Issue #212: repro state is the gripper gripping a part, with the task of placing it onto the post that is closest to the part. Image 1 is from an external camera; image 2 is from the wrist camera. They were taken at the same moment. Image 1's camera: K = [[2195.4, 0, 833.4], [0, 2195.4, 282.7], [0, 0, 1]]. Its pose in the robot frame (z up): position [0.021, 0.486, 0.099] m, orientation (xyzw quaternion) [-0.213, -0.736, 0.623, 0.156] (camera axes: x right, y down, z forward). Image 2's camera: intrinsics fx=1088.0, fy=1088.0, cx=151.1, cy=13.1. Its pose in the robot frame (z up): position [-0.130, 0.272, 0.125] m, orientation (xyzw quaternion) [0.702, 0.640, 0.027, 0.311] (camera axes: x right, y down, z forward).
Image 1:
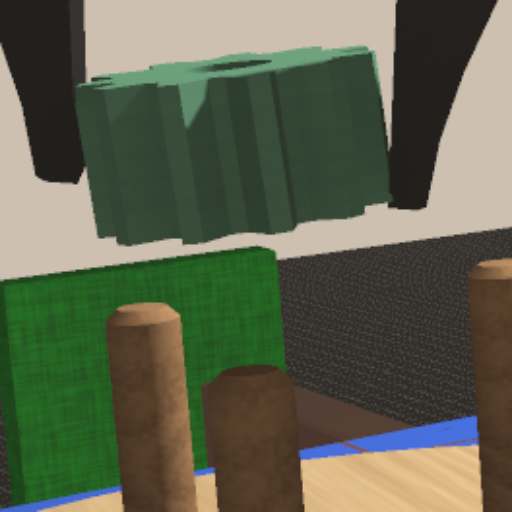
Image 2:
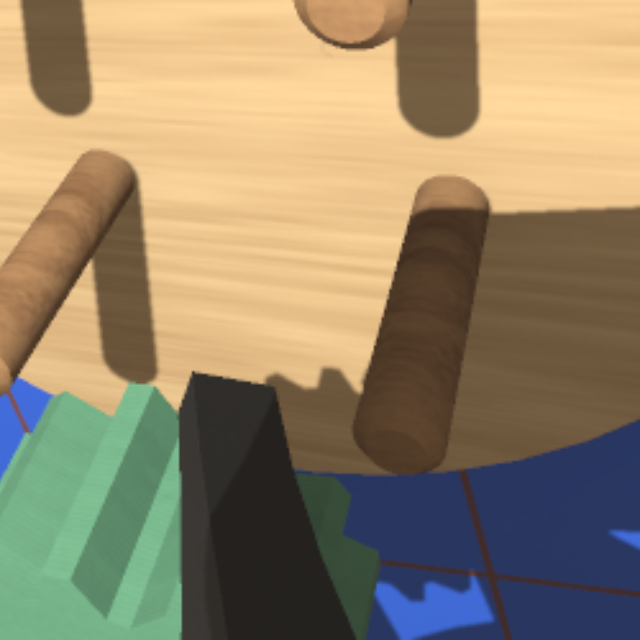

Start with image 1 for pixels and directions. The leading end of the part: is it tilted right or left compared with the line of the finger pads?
right

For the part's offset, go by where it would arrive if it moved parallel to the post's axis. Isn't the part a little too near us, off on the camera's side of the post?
No

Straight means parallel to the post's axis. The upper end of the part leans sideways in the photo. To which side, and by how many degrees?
Left, 4°

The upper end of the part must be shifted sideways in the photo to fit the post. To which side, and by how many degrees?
Right, 4°

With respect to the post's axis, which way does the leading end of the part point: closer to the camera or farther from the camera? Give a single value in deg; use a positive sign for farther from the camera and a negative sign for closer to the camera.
1

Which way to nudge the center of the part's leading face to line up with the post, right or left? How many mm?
left, 1.4 mm

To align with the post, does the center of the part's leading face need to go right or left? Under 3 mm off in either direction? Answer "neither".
neither
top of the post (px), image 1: (249, 370)
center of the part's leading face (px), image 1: (249, 215)
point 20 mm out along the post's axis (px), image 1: (234, 188)
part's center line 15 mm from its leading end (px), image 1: (229, 85)
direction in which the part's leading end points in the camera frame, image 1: [0.10, 0.97, 0.21]
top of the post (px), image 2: (395, 452)
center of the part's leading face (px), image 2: (193, 512)
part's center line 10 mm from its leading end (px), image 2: (154, 619)
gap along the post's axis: 14.9 mm
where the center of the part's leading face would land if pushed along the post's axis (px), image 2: (241, 387)
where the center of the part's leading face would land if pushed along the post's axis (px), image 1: (260, 342)

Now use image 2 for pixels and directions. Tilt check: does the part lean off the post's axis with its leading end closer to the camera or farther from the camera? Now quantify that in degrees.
closer, 4°

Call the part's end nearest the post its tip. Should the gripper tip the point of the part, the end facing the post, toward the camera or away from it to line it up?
Away from it
